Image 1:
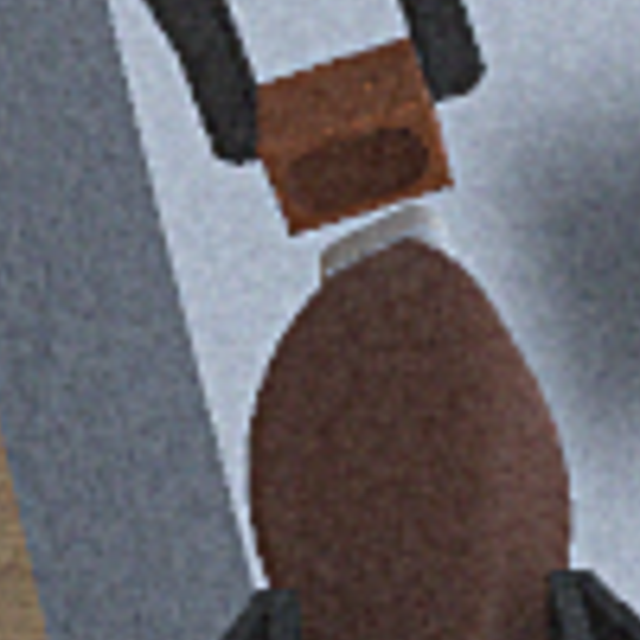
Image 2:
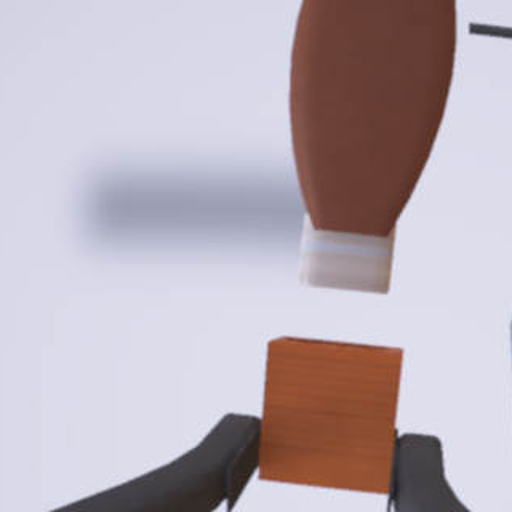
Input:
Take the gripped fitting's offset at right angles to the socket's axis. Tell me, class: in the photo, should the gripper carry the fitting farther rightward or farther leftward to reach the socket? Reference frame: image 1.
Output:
It should carry it farther leftward.
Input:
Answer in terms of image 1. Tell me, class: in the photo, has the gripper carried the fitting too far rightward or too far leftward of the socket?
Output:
It has carried it too far rightward.
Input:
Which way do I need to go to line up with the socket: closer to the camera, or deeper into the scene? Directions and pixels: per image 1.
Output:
Closer to the camera.
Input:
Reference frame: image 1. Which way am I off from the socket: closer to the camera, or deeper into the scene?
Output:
Deeper into the scene.
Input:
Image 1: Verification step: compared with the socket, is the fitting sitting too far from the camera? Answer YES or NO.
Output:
YES
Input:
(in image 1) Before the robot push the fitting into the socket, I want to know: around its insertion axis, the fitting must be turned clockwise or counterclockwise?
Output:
Clockwise
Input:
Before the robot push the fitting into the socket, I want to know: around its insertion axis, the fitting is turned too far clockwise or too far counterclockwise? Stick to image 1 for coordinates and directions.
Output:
Too far counterclockwise
